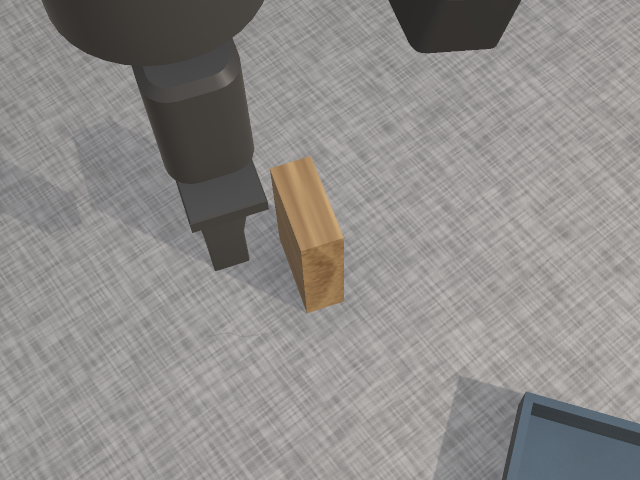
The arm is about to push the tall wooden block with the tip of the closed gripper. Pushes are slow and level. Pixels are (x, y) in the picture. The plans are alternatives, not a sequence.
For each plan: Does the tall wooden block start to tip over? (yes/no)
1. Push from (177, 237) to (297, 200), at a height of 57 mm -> yes
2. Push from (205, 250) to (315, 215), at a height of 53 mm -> yes
